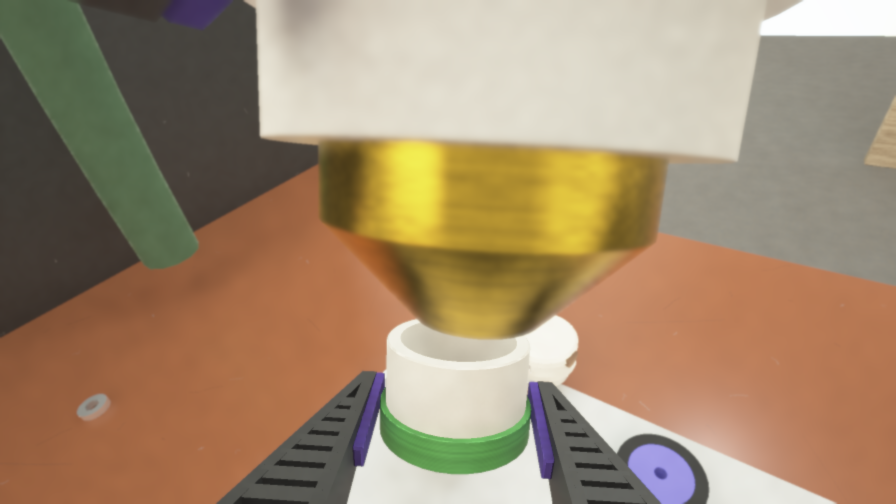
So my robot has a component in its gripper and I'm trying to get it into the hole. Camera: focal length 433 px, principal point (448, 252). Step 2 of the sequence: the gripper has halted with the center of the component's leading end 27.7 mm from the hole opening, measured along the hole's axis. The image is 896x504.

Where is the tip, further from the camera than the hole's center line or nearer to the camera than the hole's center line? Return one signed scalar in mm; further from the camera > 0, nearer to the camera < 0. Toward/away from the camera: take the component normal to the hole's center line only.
-66.7
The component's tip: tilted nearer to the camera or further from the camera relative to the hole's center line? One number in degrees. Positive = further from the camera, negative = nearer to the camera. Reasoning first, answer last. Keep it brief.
Tip at (476, 314)
20 mm back along its center line: (491, 107)
If it were straight, that would be at (488, 108)
The difference has a component of 1.3 px nearer to the camera
At about 1.85 px/mm, that's 1.3 / 1.85 = 0.7 mm
Its back end leans asin(0.7 / 20) = 2° that way, so its tip points further from the camera
So: 2
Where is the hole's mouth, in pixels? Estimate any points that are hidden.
(458, 337)
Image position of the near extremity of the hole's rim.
(456, 361)
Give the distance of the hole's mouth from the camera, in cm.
11.6 cm
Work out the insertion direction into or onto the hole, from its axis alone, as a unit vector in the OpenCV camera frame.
[-0.04, 0.99, 0.17]
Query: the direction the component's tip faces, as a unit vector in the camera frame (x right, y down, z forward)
[-0.05, 0.98, 0.20]
